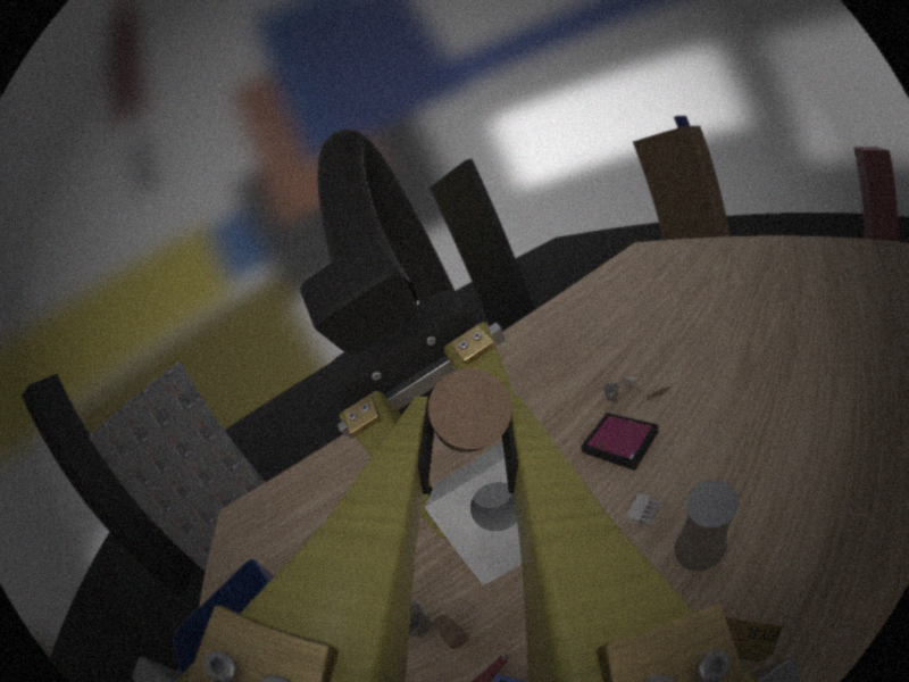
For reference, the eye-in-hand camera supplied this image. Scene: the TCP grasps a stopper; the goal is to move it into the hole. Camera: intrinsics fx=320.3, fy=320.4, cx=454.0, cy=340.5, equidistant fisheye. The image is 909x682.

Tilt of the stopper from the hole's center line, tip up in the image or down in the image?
Down

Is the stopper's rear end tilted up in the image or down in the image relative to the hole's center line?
Up

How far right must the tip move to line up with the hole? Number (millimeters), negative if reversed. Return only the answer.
11.7

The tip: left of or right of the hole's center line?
Left

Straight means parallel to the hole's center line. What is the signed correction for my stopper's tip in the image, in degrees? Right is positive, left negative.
4°

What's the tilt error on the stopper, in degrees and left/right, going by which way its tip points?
4° left

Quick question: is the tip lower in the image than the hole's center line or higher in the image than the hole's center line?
Higher

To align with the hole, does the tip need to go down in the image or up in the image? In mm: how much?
Down, 28.8 mm

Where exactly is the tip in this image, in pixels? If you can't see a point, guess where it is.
(463, 428)

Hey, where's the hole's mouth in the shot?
(497, 507)

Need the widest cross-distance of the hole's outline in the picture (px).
54 px

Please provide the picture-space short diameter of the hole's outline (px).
49 px

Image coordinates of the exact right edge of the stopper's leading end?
(485, 428)

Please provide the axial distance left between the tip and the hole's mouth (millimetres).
8.5 mm

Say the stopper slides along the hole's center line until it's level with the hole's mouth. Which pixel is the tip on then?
(463, 427)
